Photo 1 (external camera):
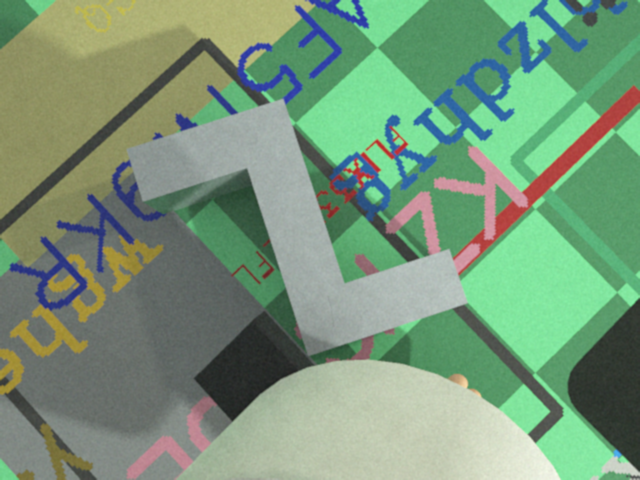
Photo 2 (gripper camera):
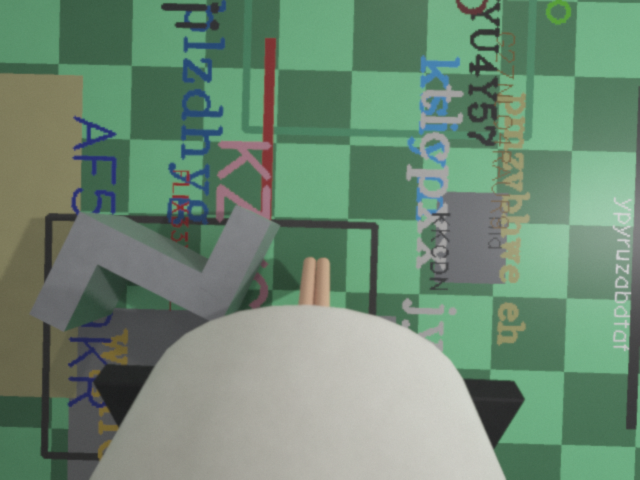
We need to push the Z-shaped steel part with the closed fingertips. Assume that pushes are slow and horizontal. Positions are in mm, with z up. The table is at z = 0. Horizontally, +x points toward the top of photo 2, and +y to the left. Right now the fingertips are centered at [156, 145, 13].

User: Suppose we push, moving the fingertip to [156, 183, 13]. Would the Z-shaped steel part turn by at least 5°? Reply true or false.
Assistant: false

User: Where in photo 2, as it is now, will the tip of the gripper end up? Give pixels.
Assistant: [235, 272]

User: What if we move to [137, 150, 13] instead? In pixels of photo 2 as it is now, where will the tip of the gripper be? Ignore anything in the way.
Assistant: [306, 314]

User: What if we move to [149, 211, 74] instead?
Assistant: [54, 328]
